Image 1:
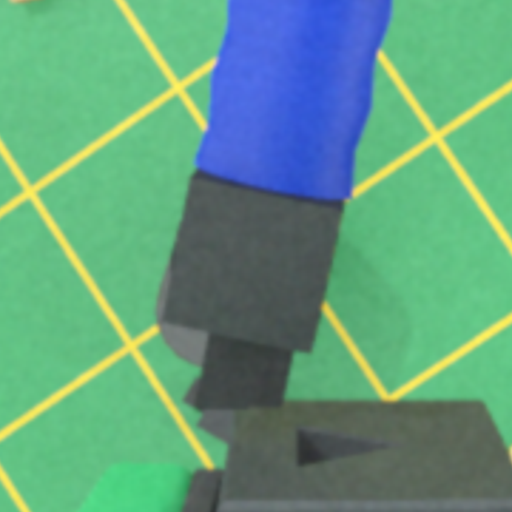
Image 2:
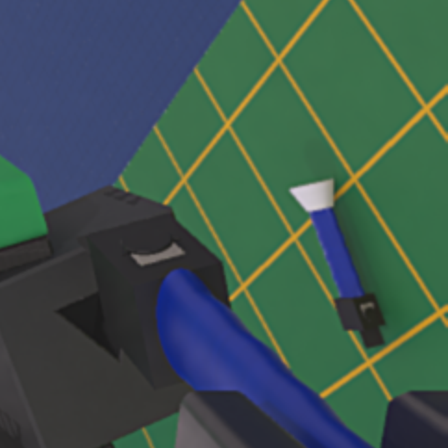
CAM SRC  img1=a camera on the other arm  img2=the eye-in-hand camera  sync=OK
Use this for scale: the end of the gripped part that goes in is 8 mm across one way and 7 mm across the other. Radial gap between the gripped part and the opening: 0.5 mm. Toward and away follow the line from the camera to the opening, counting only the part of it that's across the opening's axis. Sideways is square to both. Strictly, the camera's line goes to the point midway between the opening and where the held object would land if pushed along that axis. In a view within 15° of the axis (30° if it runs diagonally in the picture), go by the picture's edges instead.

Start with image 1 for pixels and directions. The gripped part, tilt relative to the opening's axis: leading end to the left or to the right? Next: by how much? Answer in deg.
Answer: left, 10°

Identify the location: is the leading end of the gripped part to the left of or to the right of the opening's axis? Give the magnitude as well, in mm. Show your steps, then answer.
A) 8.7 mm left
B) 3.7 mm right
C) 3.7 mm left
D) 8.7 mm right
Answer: Leading end at (228, 396), opening at (332, 444)
Gap along the axis ≈ 3.1 mm
Pushed straight in, it lands at (227, 433)
Its miss has a component of 104.6 px to the left
Scale that way ≈ 12.03 px/mm
Offset = 104.6 / 12.03 = 8.7 mm
Final answer: A

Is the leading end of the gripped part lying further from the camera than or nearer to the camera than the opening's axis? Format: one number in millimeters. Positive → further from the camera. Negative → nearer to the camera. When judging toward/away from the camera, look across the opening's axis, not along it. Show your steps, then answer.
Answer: Image 1: leading end at (228, 396), opening at (332, 444)
Image 2: leading end at (111, 245), opening at (102, 316)
Let g be the gap along the axis, d the offset away from image 1's camera, and s the offset to the right in image 1
s ≈ -8.7 mm
In image 1 it looks 3.8 mm out along the axis: 0.95 g + 0.32 d + 0.01 s = 3.8
In image 2 it looks -7.7 mm across the axis (down is positive): -0.79 d + 0.61 s = -7.7
Solving: g = 3.1 mm, d = 3.0 mm
Final answer: 3.0

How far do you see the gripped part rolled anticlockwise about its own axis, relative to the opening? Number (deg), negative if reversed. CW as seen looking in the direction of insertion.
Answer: -5

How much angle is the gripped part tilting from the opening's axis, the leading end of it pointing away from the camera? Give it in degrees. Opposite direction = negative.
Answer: 9

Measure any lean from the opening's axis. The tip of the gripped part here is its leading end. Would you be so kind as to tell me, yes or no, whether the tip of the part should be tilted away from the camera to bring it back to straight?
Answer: No
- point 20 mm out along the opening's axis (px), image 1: (337, 203)
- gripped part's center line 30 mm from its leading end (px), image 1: (299, 53)
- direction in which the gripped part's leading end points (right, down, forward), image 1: [-0.21, 0.97, 0.15]
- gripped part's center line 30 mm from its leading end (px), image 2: (241, 382)
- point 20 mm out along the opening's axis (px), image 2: (195, 368)
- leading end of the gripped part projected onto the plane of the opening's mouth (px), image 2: (98, 239)
